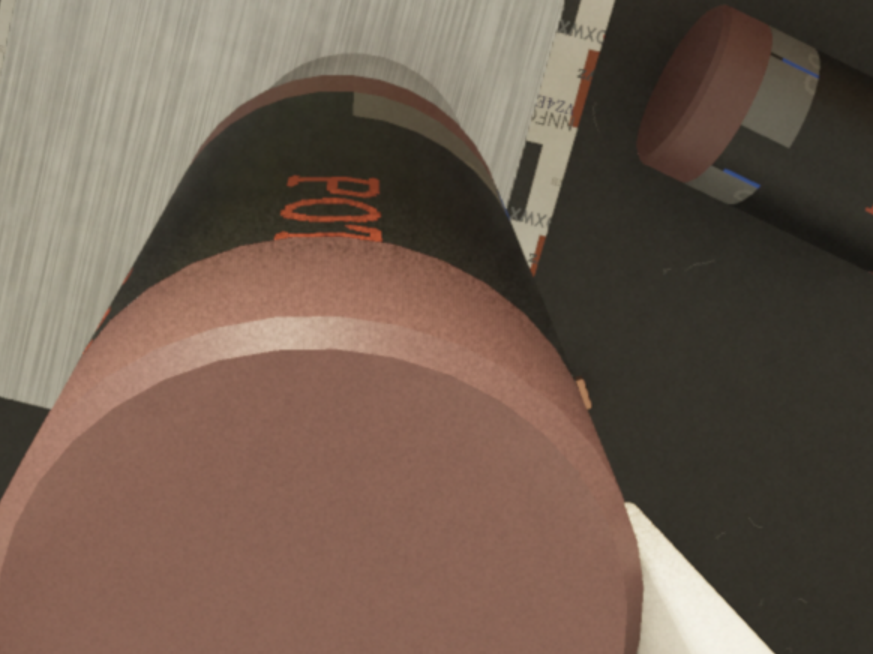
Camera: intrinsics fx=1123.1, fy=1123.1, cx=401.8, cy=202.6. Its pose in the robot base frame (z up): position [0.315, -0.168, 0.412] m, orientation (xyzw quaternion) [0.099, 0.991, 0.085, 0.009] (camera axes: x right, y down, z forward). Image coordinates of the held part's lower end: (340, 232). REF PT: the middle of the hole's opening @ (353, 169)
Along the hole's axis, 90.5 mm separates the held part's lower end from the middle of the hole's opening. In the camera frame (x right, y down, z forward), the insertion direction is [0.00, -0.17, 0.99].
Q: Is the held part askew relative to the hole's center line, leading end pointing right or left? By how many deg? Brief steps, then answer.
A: Leading end at (340, 232)
50 mm back along its center line: (333, 345)
If it were straight, that would be at (320, 303)
The difference has a component of 11.9 px right
At about 7.13 px/mm, that's 11.9 / 7.13 = 1.7 mm
Its rear end leans asin(1.7 / 50) = 2° that way, so its leading end points left
So: left, 2°
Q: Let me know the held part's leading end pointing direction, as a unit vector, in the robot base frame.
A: [0.01, -0.13, -0.99]
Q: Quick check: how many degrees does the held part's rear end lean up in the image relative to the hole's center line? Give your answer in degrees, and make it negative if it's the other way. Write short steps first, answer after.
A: Leading end at (340, 232)
50 mm back along its center line: (333, 345)
If it were straight, that would be at (320, 303)
The difference has a component of 43.4 px down in the image
At about 6.9 px/mm, that's 43.4 / 6.9 = 6.3 mm
Its rear end leans asin(6.3 / 50) = 7° that way, so its leading end points up in the image
So: -7
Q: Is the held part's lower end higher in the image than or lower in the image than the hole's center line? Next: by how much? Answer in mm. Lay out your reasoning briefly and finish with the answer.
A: Leading end at (340, 232), hole at (353, 169)
Gap along the axis ≈ 90.5 mm
Pushed straight in, it lands at (358, 164)
Its miss has a component of 5.1 px up in the image
Scale that way ≈ 3.77 px/mm
Offset = 5.1 / 3.77 = 1.4 mm
So: higher, 1.4 mm
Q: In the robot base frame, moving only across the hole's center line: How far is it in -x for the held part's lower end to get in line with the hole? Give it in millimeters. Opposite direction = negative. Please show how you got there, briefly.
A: Move right ≈ -1.5 mm, along [-0.98, 0.20, 0.00]
Move down in the image ≈ 1.3 mm, along [0.20, 0.98, 0.00]
x: -1.5 × -0.98 + 1.3 × 0.2 = 1.7 mm
So: -1.7
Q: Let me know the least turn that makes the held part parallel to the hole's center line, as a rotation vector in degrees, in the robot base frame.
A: [7, 0, 0]
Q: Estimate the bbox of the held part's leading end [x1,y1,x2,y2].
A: [188, 85, 489, 369]
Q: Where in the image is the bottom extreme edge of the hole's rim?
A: (354, 282)
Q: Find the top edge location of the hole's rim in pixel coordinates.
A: (352, 53)
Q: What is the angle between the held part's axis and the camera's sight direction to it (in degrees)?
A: 19°
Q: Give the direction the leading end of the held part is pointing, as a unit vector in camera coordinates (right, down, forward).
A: [-0.03, -0.29, 0.96]
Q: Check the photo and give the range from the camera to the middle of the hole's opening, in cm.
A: 29.6 cm
